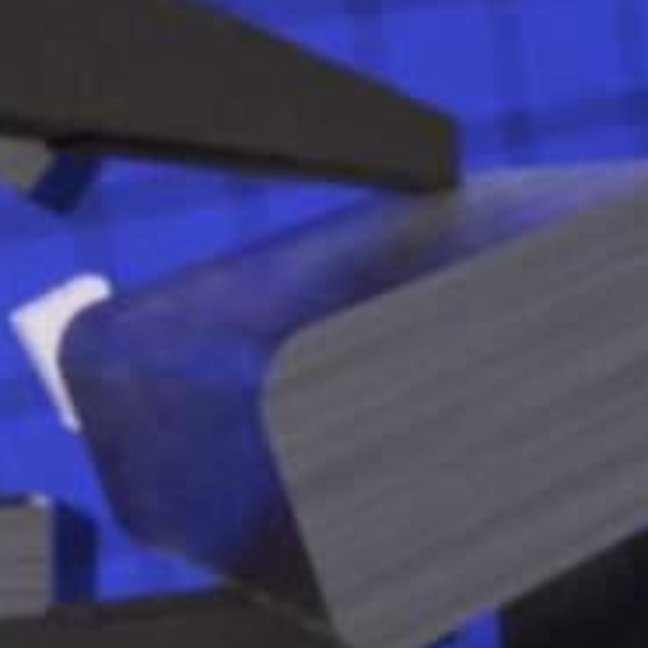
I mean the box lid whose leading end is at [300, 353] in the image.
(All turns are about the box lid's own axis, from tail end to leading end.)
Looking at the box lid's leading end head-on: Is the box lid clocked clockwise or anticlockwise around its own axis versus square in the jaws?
clockwise
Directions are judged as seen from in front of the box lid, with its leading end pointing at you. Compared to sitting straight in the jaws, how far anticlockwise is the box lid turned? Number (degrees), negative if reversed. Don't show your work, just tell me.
-22
